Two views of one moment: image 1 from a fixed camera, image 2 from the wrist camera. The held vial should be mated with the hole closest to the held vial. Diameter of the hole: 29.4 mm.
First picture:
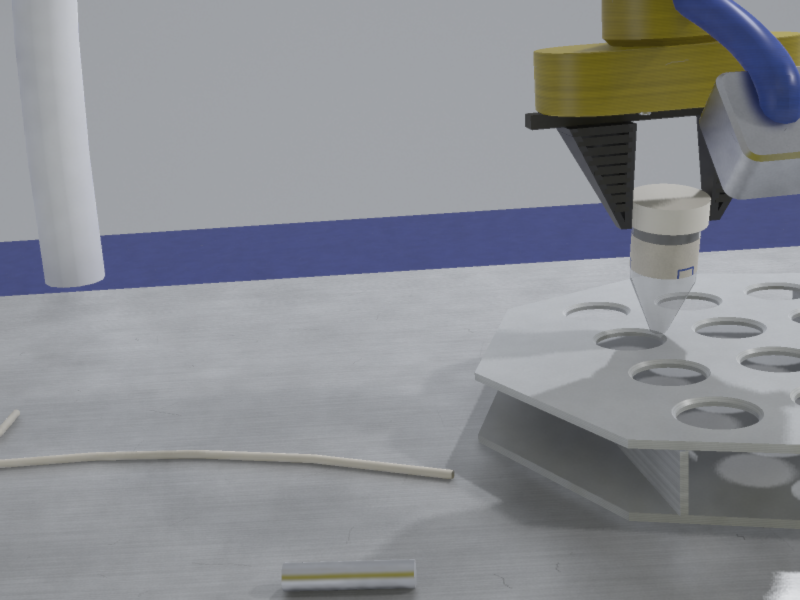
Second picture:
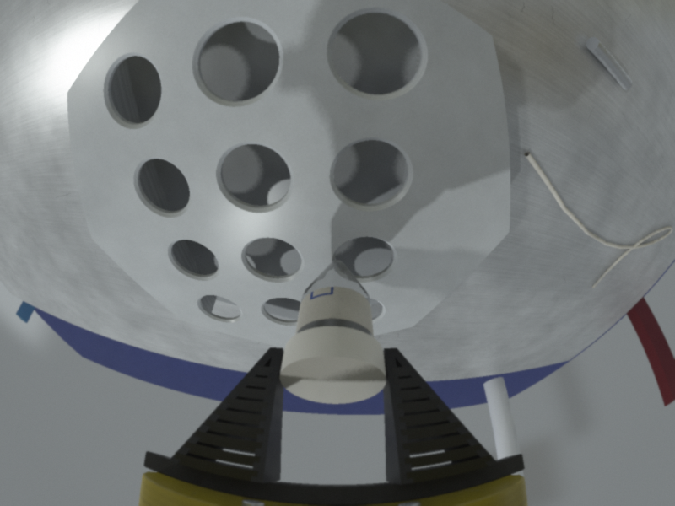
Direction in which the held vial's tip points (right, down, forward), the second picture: [0.02, -0.57, 0.82]
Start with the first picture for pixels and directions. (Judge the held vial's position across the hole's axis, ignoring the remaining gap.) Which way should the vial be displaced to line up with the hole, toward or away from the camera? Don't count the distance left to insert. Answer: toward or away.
toward
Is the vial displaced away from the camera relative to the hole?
Yes
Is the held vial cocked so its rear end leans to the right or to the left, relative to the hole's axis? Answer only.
Right
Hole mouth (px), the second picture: [364, 261]
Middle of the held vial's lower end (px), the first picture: [658, 330]
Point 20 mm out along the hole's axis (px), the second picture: [368, 293]
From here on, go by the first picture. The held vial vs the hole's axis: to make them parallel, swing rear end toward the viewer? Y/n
No
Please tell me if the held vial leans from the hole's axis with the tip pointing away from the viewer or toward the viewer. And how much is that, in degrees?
Away, 8°
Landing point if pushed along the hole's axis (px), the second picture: [337, 262]
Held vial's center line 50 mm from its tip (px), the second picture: [333, 352]
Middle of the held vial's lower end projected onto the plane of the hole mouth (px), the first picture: [658, 334]
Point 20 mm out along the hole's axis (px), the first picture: [628, 295]
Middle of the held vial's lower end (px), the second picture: [337, 265]
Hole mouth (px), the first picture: [629, 338]
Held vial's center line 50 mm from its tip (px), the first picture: [666, 224]
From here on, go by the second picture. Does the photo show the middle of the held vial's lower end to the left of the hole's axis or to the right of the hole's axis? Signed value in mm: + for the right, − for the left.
-13.7
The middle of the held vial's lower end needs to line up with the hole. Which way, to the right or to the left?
Right
